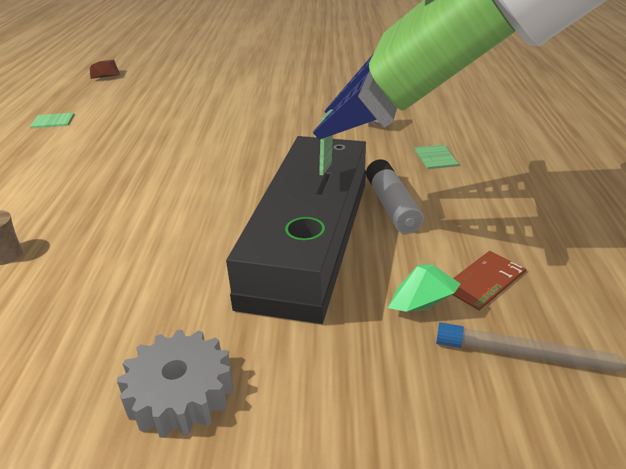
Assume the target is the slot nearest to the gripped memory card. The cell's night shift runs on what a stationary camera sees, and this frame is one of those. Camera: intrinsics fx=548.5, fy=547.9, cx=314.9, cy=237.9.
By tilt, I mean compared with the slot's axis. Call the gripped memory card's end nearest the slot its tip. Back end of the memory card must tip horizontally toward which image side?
Left

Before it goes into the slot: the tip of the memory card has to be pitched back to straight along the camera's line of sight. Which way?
Away from the lens

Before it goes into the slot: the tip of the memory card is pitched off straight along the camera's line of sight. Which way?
Toward the lens

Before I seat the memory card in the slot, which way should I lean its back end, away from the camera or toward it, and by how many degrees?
Toward the camera, by 11.7 degrees.

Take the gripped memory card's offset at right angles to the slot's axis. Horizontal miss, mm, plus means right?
1.1 mm
